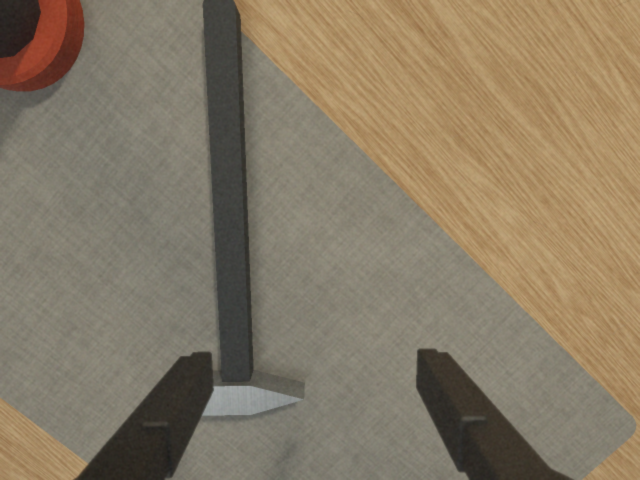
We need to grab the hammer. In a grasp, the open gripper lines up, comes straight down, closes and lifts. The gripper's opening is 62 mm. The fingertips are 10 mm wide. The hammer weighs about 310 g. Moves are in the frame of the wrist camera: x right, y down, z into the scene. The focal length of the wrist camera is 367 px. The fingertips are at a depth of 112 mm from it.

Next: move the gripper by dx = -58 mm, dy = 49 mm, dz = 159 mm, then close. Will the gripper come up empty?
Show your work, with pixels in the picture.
Open fingertips: (197, 360) and (281, 358)
Their height above the table: 5 mm
Way in: clear.
The fingers overlap it by 12 mm from their tips.
Width at the pads: 19 mm
Once gripped, the pads press on it head-on.
Weight: about 310 g
Center of mass: (233, 363), 3 mm horizontally from the middle of where it's gripped
The pads can hold that.
Answer: No.

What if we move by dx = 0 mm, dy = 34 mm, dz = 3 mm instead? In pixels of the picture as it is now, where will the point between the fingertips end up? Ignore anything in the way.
(315, 475)

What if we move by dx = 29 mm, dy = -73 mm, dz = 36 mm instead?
(387, 157)

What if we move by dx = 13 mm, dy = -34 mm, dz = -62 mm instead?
(405, 283)
